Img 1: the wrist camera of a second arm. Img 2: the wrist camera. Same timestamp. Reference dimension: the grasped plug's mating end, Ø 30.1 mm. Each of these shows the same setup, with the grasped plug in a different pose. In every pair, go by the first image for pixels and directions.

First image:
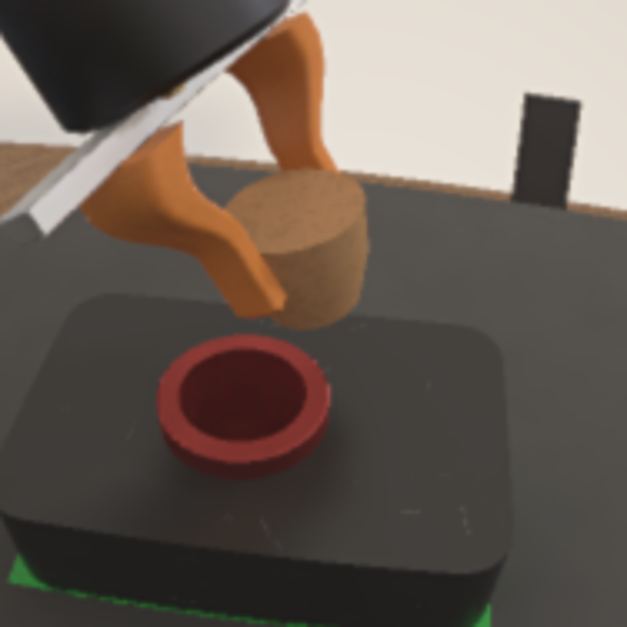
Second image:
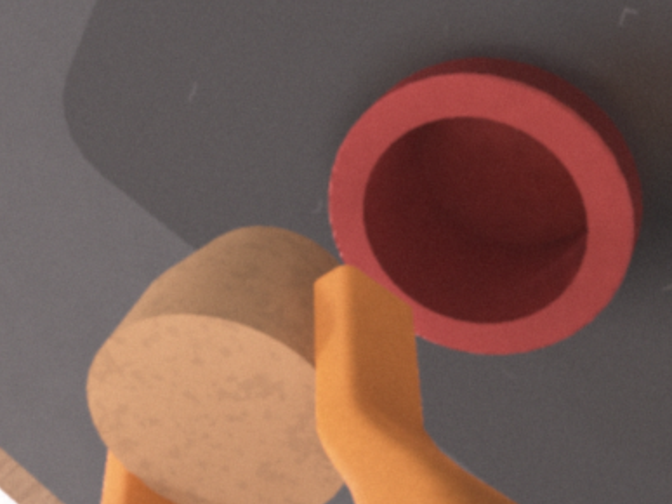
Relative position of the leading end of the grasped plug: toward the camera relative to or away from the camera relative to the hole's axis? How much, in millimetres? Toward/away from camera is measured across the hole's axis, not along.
14.5 mm away
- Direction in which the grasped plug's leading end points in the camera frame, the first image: [0.14, 0.71, 0.69]

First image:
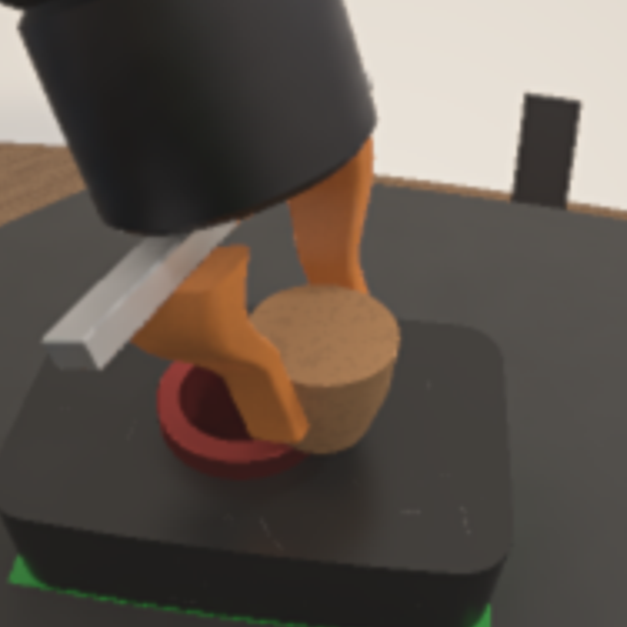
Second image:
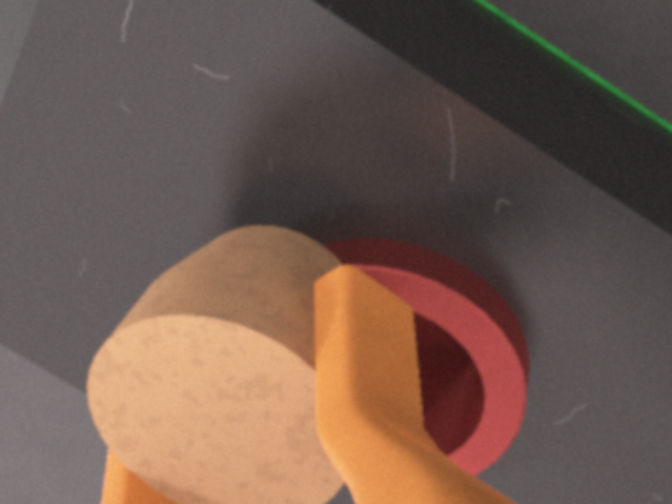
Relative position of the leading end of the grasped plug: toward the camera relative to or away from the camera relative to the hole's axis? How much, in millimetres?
8.5 mm toward
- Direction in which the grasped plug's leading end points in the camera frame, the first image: [-0.06, 0.74, 0.67]

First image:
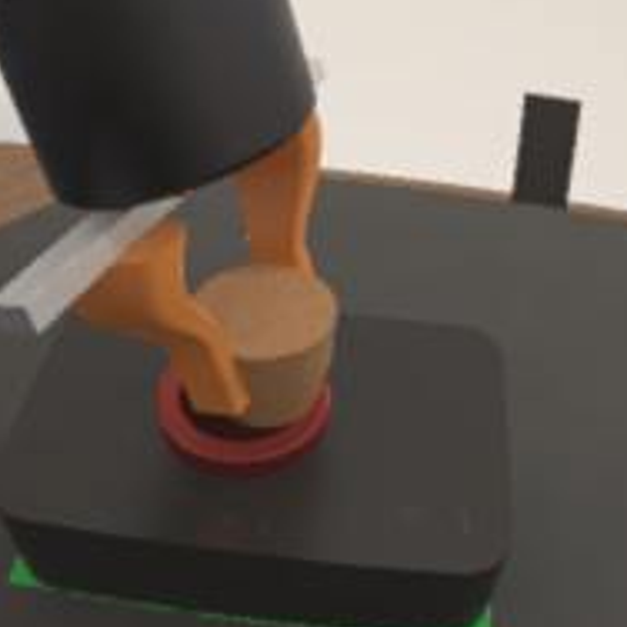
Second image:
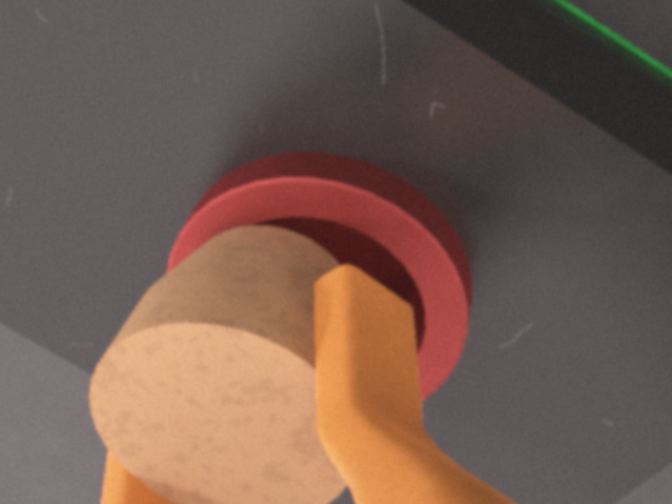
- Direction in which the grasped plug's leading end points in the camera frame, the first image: [-0.03, 0.74, 0.67]

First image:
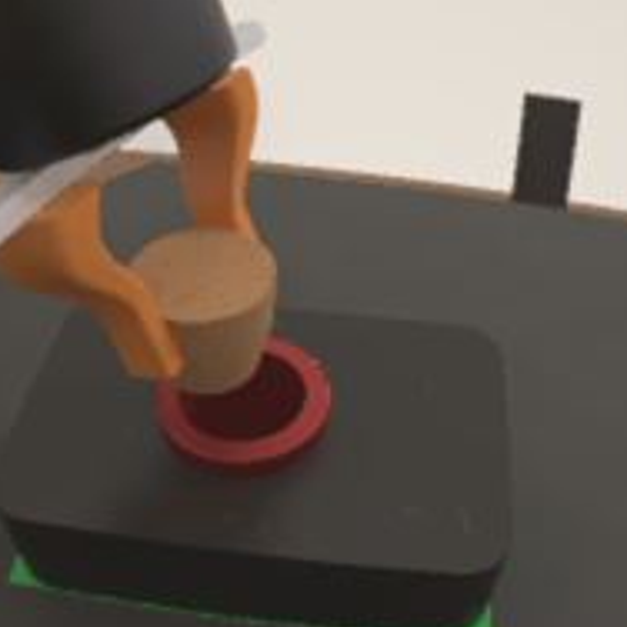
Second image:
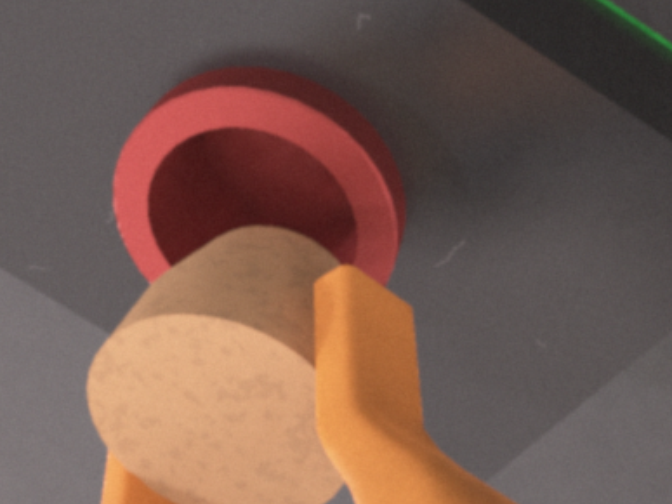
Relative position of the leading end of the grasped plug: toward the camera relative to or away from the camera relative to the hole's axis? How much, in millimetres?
3.3 mm away
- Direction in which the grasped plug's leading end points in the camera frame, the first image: [-0.05, 0.72, 0.69]
